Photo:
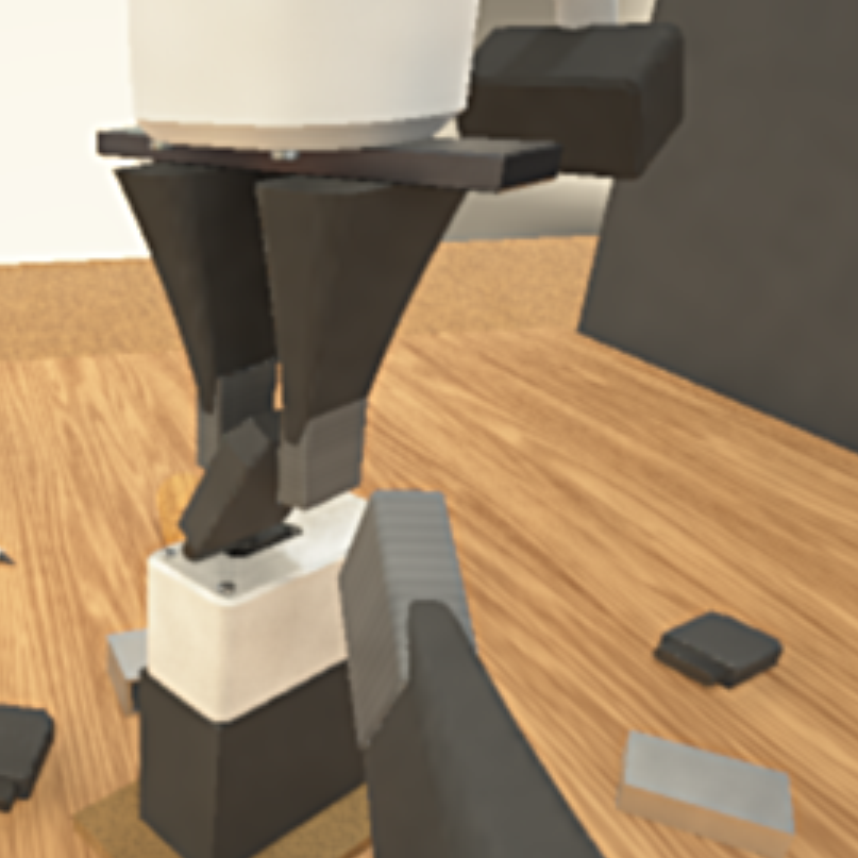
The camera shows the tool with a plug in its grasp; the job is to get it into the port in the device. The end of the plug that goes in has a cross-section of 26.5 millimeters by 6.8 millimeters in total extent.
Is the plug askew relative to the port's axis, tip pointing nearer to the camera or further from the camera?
further
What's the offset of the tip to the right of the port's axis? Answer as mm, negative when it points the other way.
-11.9
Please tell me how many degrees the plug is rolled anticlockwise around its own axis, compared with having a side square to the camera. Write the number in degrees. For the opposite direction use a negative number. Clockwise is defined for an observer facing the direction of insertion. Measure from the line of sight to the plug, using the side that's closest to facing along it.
-28.9
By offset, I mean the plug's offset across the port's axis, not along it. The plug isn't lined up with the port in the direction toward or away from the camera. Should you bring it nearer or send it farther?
Farther
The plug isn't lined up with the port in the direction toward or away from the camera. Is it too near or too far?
Too near
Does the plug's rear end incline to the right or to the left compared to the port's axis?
right
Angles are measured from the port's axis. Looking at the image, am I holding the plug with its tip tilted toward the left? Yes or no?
Yes
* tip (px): (219, 542)
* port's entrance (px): (262, 540)
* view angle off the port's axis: 62.1°
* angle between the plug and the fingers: 29.8°
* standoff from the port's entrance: 4.1 mm
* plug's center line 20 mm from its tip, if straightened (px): (223, 475)
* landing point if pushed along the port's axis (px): (219, 555)
